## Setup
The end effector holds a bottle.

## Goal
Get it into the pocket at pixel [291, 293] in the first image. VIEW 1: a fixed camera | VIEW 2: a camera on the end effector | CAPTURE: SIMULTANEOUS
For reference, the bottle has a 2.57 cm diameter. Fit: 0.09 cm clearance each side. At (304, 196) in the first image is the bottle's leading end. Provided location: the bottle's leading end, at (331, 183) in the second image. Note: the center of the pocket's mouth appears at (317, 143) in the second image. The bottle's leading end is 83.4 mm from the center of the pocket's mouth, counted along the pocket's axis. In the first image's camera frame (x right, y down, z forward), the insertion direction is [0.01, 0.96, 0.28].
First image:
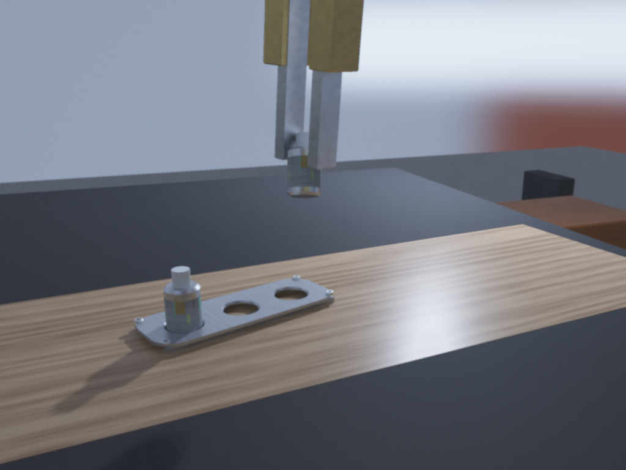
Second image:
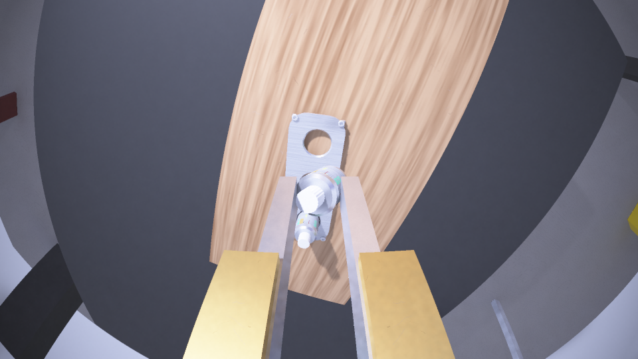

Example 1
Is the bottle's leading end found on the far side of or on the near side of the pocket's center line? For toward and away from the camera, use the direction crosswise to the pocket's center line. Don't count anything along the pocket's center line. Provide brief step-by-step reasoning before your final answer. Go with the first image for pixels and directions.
The first image: leading end at (304, 196), pocket at (291, 293)
The second image: leading end at (331, 183), pocket at (317, 143)
Let g be the gap along the axis, d the offset away from the first image's camera, and s the offset to the right in the first image
s ≈ 11.5 mm
In the first image it looks 72.8 mm out along the axis: 0.93 g + 0.37 d = 72.8
In the second image it looks 16.7 mm across the axis (right is positive): -0.87 d + 0.49 s = 16.7
Solving: g = 83.3 mm, d = -12.7 mm
Answer: Near side

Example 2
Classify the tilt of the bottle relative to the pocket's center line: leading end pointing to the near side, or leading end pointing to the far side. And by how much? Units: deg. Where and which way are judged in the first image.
Near side, 20°
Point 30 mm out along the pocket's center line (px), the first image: (290, 258)
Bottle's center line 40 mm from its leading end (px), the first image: (304, 144)
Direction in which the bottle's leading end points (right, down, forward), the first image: [0.00, 1.00, -0.07]
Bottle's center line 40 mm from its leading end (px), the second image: (311, 198)
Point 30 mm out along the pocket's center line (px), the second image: (314, 154)
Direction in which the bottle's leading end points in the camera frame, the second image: [0.32, -0.19, 0.93]
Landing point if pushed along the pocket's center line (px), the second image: (334, 144)
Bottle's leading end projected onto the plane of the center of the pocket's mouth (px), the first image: (305, 298)
